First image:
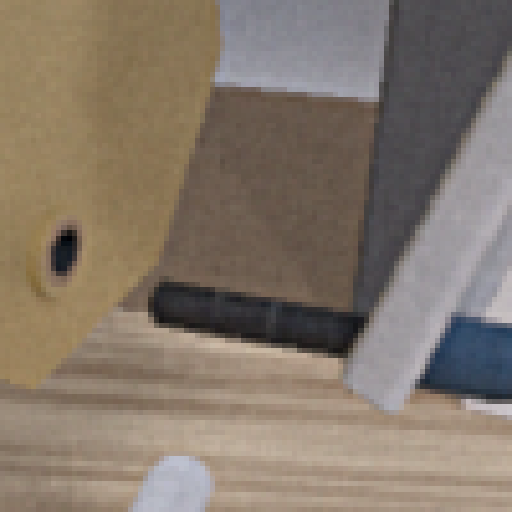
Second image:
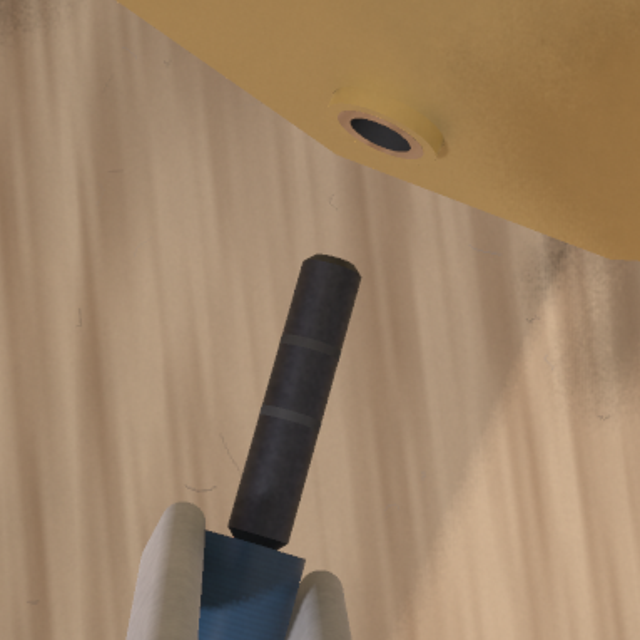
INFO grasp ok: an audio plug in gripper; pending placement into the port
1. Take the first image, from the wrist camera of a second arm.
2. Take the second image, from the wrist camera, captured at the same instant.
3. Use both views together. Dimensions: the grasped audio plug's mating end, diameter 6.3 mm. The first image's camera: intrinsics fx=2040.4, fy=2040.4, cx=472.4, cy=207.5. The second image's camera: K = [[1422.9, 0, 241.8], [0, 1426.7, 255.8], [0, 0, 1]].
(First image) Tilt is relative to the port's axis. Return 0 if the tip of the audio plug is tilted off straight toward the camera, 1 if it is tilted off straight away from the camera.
0

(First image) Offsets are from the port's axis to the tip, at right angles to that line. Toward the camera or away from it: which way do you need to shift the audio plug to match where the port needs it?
Toward

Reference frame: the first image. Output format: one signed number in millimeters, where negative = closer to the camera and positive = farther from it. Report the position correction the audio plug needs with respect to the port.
-3

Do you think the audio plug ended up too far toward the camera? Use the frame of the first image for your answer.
No

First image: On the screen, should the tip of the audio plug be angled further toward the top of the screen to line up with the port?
Yes

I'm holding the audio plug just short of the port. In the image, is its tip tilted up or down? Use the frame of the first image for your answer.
Down

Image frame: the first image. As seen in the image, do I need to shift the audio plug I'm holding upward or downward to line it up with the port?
upward

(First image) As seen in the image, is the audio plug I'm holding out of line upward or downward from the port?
downward

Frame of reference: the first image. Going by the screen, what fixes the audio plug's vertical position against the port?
Bring it higher
